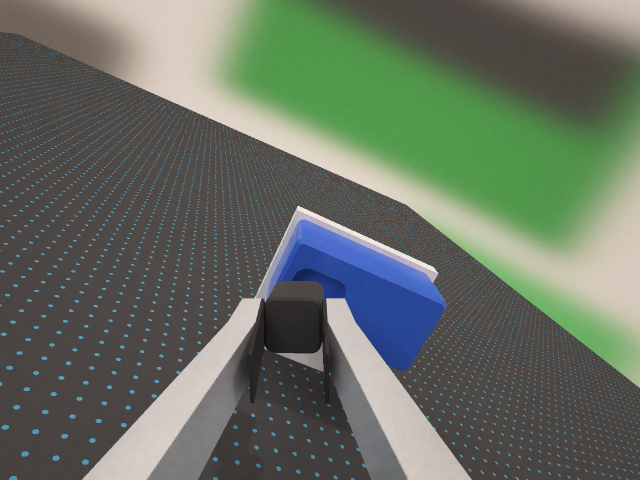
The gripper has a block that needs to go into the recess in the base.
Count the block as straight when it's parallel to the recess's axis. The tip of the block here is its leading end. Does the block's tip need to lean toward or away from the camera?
It needs to lean toward the camera.
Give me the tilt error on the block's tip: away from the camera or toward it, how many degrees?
Away from the camera, 10°
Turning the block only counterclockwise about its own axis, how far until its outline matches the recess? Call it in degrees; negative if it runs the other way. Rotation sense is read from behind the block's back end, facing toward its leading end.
-25
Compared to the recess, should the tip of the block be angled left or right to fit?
Left.
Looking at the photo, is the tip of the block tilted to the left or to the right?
To the right.
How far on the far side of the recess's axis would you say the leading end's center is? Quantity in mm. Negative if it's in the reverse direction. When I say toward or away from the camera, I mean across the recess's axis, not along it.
-3.0
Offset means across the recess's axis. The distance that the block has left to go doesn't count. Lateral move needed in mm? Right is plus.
6.1 mm
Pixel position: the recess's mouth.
(313, 298)
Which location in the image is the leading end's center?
(298, 304)
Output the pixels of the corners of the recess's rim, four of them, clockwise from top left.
(300, 264), (350, 285), (326, 330), (277, 310)
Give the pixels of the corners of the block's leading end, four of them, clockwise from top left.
(276, 282), (321, 283), (320, 327), (276, 326)
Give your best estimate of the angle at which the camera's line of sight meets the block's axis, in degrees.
17°
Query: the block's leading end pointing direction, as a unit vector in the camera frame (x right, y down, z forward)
[0.03, -0.13, 0.99]
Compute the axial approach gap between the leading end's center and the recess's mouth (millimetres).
12.3 mm
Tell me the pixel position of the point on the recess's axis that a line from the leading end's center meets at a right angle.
(313, 311)
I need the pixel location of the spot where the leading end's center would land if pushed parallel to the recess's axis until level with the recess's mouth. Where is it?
(299, 291)
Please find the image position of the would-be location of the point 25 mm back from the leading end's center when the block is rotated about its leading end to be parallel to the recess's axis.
(296, 338)
